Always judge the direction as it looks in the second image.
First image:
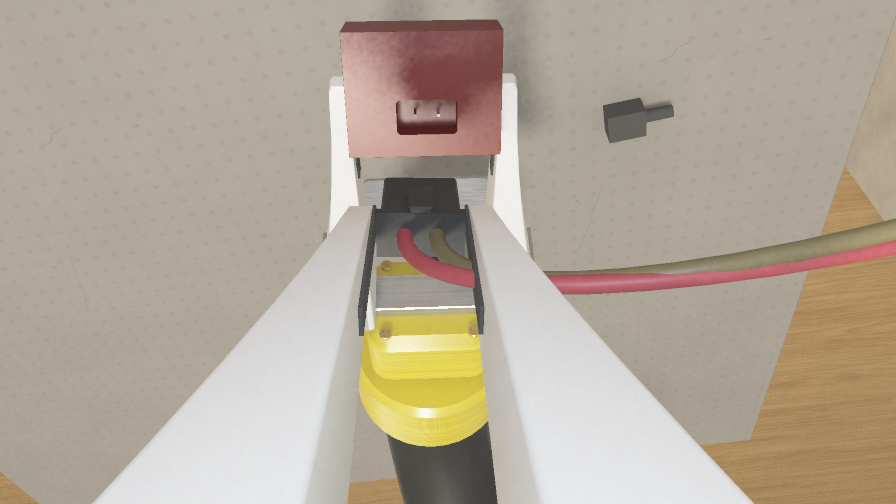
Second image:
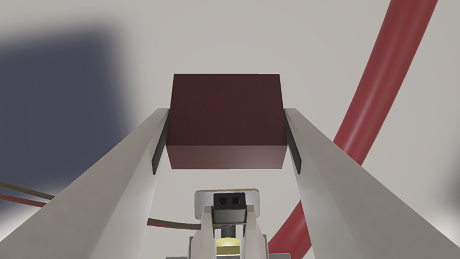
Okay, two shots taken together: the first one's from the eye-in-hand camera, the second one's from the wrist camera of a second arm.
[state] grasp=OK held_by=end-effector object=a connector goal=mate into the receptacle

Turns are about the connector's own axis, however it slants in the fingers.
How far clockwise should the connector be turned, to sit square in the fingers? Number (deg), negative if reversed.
1
